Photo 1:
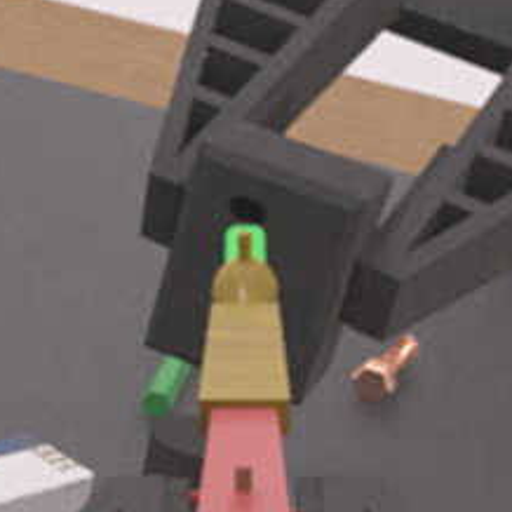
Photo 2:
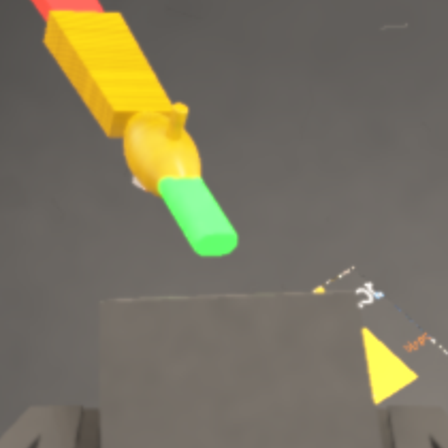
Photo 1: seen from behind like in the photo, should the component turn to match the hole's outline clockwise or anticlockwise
clockwise

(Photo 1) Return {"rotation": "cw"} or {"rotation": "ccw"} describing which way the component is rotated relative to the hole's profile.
{"rotation": "ccw"}

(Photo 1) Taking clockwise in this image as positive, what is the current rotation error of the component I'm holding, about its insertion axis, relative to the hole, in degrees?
-16°

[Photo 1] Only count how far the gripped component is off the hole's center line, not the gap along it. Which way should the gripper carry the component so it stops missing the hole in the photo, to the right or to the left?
It should carry it to the left.

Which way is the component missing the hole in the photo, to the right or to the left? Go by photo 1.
It's missing it to the right.

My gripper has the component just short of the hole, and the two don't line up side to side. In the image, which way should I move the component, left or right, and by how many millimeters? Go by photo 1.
Left, 2.5 mm

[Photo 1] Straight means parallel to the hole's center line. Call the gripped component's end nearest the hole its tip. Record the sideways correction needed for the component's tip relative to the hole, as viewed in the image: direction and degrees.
Right, 16°

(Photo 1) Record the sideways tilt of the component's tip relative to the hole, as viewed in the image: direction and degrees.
Left, 16°

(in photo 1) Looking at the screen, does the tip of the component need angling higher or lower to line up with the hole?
Lower

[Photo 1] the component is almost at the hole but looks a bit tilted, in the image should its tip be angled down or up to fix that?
its tip should be angled down.

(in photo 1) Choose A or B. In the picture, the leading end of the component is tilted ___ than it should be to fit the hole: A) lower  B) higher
B
